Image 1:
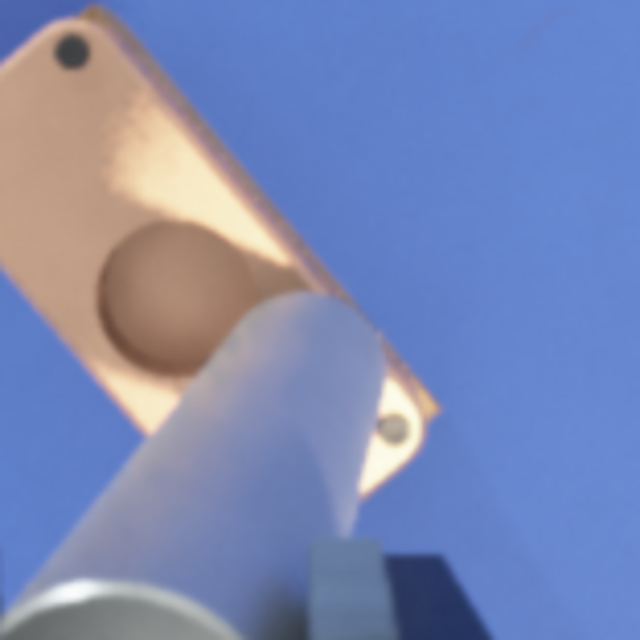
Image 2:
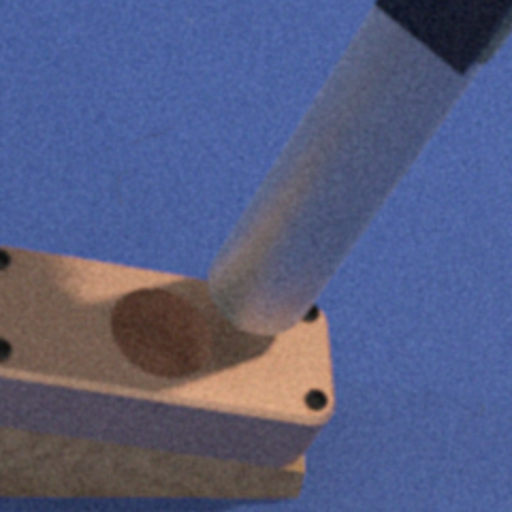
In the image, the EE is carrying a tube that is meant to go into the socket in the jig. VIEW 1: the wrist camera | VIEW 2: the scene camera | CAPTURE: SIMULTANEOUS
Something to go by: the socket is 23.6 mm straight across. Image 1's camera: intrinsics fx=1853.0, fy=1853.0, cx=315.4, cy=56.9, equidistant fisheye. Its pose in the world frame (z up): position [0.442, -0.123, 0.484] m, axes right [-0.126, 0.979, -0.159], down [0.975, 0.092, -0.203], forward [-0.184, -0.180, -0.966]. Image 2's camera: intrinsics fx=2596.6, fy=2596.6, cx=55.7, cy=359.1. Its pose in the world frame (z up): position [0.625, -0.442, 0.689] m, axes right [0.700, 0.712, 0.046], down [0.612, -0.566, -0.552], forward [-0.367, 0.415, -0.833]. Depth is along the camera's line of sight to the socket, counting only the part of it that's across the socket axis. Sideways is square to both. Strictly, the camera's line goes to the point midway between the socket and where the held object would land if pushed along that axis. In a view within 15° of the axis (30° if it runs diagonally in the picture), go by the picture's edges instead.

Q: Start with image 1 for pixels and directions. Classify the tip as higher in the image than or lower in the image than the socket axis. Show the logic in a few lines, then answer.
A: Tip at (304, 373), socket at (176, 299)
Gap along the axis ≈ 10.6 mm
Pushed straight in, it lands at (304, 361)
Its miss has a component of 62.2 px down in the image
Scale that way ≈ 6.77 px/mm
Offset = 62.2 / 6.77 = 9.2 mm
Final answer: lower
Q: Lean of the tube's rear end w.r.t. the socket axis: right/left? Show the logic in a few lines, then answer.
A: Tip at (304, 373)
50 mm back along its center line: (264, 454)
If it were straight, that would be at (307, 446)
The difference has a component of 42.3 px left
At about 8.8 px/mm, that's 42.3 / 8.8 = 4.8 mm
Its rear end leans asin(4.8 / 50) = 6° that way, so its tip points right
Final answer: left
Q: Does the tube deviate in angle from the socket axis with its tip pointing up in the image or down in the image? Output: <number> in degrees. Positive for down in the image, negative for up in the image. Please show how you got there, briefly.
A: Tip at (304, 373)
50 mm back along its center line: (264, 454)
If it were straight, that would be at (307, 446)
The difference has a component of 8.3 px down in the image
At about 8.54 px/mm, that's 8.3 / 8.54 = 1.0 mm
Its rear end leans asin(1.0 / 50) = 1° that way, so its tip points up in the image
Final answer: -1
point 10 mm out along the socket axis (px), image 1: (171, 308)
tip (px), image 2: (258, 288)
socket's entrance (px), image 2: (161, 332)
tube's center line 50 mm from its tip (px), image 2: (339, 168)
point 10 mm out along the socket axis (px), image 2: (177, 307)
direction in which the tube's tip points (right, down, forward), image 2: [-0.26, 0.46, 0.85]
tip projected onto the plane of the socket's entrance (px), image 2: (240, 314)
